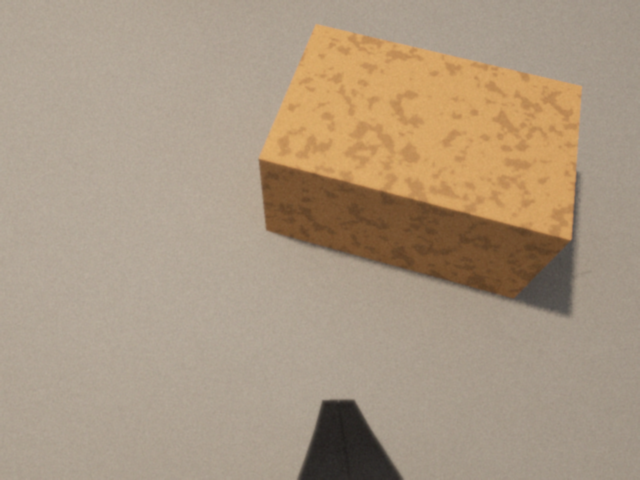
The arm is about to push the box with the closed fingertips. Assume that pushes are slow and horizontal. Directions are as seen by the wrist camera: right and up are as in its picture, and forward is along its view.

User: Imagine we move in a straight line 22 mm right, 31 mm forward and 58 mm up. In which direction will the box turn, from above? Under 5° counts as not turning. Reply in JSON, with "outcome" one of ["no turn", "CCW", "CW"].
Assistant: {"outcome": "no turn"}

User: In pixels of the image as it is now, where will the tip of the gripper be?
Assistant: [405, 194]

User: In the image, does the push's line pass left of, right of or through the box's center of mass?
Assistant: Through it

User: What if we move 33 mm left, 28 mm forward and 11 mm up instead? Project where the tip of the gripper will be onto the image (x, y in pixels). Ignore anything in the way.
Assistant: [221, 352]

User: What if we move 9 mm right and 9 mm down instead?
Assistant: [375, 456]
